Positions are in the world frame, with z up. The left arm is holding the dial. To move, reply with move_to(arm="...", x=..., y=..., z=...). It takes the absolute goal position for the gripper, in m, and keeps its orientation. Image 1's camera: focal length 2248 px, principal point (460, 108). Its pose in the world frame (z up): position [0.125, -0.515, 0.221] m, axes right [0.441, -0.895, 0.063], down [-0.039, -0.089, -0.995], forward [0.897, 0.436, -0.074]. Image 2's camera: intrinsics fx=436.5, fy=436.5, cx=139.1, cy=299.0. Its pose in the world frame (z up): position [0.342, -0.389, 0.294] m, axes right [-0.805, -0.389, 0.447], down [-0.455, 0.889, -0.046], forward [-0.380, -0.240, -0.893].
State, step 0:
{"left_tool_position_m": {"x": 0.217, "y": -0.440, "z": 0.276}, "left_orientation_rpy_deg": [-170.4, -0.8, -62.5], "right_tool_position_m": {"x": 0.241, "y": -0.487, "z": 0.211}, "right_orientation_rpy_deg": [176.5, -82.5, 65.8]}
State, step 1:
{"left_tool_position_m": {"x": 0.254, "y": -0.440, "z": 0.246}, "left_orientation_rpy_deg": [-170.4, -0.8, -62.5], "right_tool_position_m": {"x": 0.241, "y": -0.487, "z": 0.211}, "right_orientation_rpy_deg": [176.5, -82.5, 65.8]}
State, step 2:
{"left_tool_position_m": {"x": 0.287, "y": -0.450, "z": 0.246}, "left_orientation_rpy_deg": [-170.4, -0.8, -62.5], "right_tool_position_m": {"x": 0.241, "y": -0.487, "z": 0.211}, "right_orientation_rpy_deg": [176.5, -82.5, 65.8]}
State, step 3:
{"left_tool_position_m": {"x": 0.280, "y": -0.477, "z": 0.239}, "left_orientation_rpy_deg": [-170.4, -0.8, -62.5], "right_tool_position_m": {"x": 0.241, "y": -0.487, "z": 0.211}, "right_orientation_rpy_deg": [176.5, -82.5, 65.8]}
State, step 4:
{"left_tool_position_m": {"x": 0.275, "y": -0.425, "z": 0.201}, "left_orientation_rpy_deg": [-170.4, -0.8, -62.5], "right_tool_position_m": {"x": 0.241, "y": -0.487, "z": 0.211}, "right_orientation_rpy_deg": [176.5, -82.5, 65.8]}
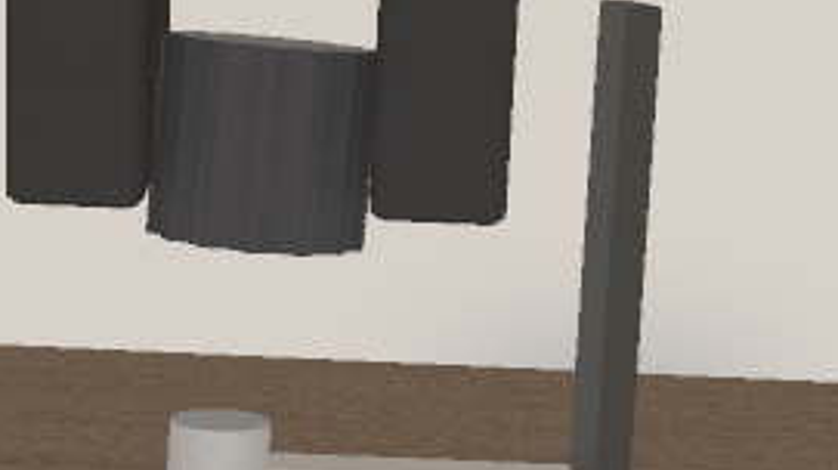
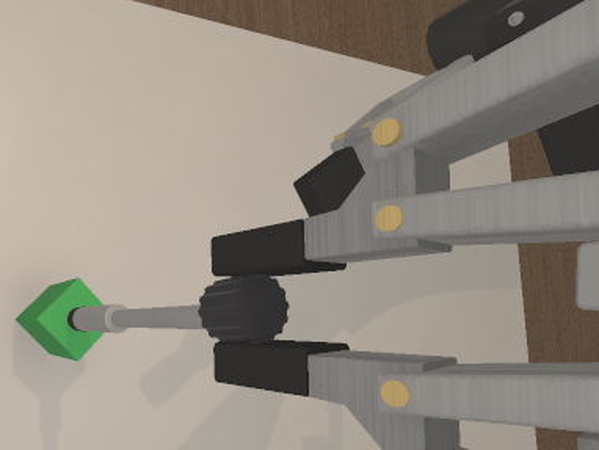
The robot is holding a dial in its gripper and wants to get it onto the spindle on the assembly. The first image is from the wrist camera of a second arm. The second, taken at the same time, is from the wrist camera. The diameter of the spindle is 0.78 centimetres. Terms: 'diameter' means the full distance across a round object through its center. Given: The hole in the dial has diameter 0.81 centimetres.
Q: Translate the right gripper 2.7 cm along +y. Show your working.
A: Now at {"x": 0.241, "y": -0.487, "z": 0.211}
Move by {"x": 0.000, "y": 0.027, "z": 0.000}
x: 0.241 + 0.000 = 0.241
y: -0.487 + 0.027 = -0.460
z: 0.211 + 0.000 = 0.211
Answer: move_to(arm="right", x=0.241, y=-0.460, z=0.211)

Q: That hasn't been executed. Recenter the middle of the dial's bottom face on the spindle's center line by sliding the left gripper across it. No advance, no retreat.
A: move_to(arm="left", x=0.271, y=-0.425, z=0.201)

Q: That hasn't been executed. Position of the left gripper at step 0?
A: {"x": 0.217, "y": -0.440, "z": 0.276}

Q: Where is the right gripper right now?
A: {"x": 0.241, "y": -0.487, "z": 0.211}
